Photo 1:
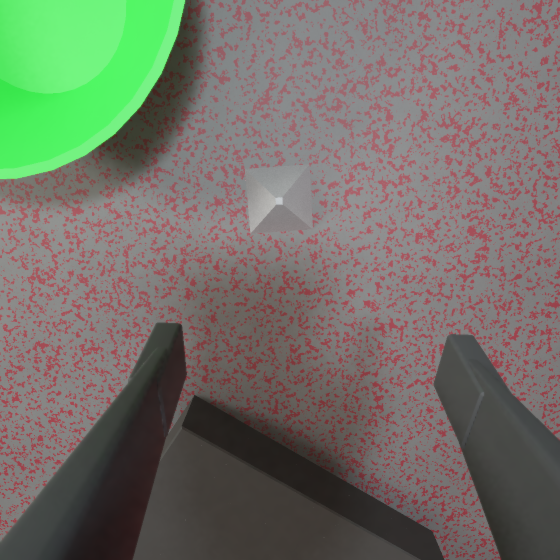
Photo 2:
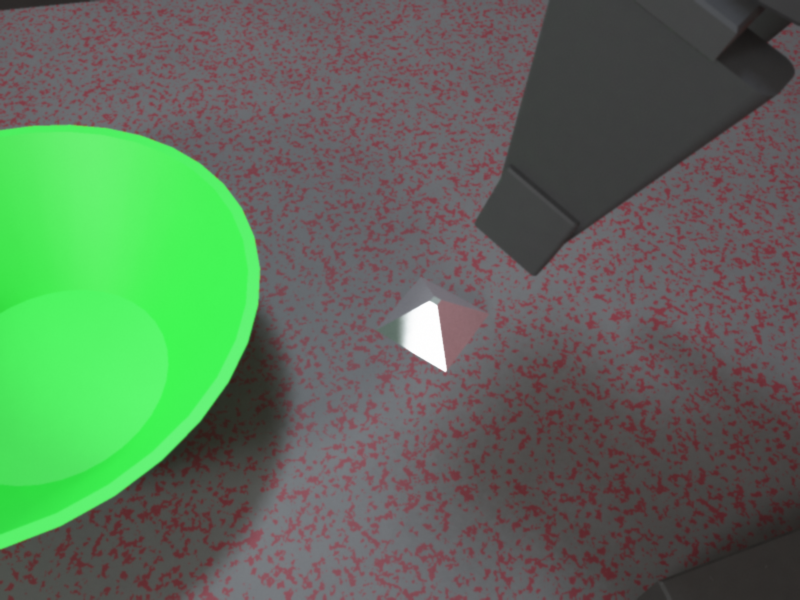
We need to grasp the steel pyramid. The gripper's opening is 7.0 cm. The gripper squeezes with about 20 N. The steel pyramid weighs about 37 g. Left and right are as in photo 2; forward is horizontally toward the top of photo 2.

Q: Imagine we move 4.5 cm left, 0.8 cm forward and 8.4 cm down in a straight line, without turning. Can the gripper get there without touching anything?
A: Yes
